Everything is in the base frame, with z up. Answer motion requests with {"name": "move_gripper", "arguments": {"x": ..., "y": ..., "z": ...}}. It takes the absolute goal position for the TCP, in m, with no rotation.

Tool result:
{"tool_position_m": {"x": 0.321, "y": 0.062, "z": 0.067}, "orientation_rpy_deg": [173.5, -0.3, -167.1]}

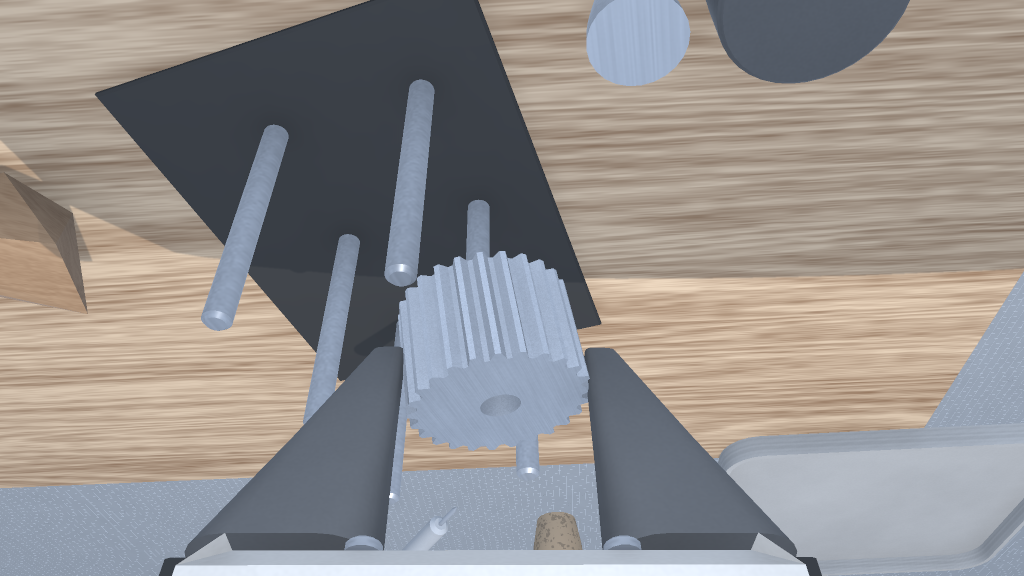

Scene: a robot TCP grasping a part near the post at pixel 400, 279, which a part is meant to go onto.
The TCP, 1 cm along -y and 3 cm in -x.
{"name": "move_gripper", "arguments": {"x": 0.291, "y": 0.052, "z": 0.067}}
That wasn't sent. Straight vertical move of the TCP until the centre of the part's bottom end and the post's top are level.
{"name": "move_gripper", "arguments": {"x": 0.321, "y": 0.062, "z": 0.061}}
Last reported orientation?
[173.5, -0.3, -167.1]
